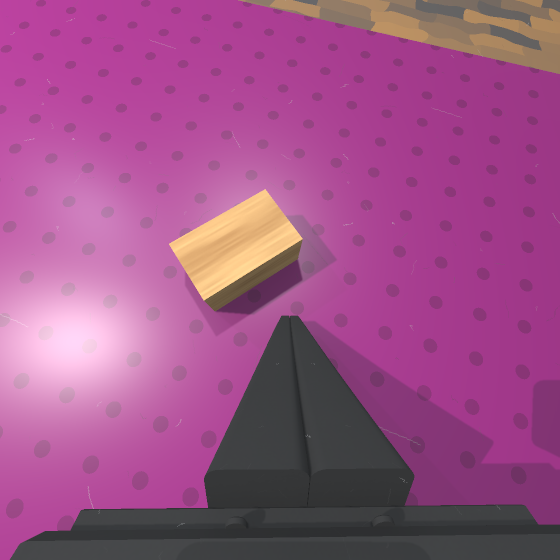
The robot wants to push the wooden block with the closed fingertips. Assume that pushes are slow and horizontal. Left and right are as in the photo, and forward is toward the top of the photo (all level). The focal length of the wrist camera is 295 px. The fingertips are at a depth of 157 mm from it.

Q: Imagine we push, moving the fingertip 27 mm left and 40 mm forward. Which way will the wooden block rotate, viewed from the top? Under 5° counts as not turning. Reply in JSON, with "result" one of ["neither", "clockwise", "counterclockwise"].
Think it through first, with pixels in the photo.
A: The push goes from [289, 327] to [240, 257].
In the photo, it goes mostly up.
The center of mass is at [239, 252]. Projected to the push's height, it's at [240, 257].
The push's line passes through the center of mass.
Pushing up, through the center of mass, slides it with almost no turn.
Answer: {"result": "neither"}
